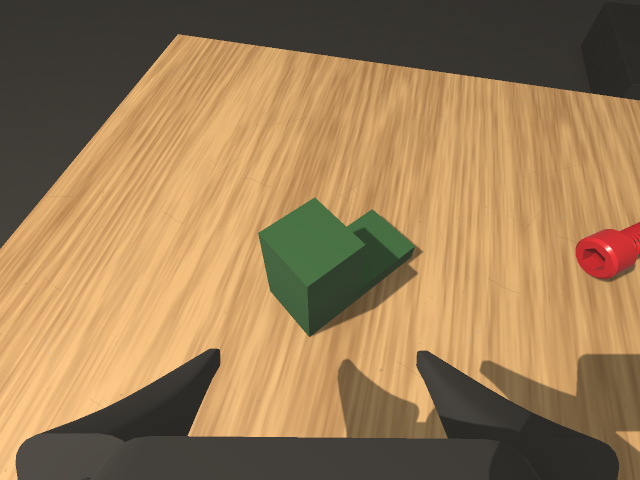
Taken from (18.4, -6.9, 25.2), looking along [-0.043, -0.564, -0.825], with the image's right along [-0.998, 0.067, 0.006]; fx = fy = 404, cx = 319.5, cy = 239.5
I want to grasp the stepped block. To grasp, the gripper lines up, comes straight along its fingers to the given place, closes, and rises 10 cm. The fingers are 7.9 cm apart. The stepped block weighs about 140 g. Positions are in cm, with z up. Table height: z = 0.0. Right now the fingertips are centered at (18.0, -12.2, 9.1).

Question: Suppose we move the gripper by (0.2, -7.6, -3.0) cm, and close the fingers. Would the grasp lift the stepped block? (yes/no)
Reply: yes

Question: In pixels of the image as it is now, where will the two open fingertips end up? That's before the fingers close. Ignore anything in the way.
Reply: (236, 243) and (375, 245)

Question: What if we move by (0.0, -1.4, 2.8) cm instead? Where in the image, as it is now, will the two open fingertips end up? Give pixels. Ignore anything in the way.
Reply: (207, 293) and (424, 295)

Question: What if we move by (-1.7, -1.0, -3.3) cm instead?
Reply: (271, 355) and (433, 357)
